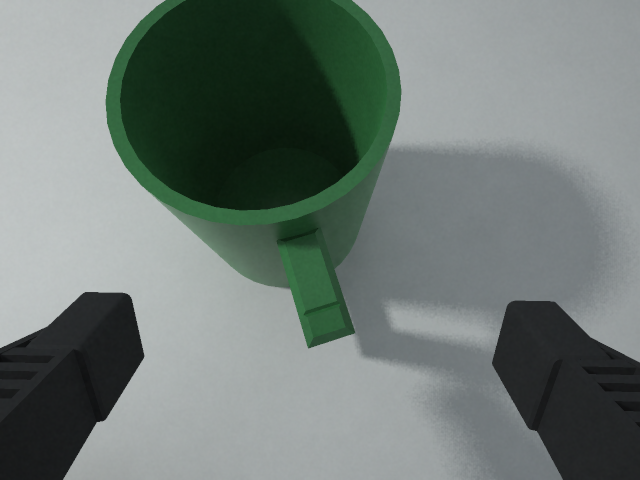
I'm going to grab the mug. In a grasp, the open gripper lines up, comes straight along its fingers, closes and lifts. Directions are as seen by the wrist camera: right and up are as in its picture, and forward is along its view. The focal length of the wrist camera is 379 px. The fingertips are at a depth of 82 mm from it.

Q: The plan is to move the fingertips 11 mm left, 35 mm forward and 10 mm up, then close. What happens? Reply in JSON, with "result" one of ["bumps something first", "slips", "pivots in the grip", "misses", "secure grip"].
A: {"result": "secure grip"}

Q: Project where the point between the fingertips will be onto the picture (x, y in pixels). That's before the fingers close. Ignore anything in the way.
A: (284, 272)

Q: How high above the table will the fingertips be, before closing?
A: 58 mm

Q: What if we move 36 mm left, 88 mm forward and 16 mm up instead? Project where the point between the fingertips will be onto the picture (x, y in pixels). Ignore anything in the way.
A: (238, 248)

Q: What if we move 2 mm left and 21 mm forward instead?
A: (310, 312)
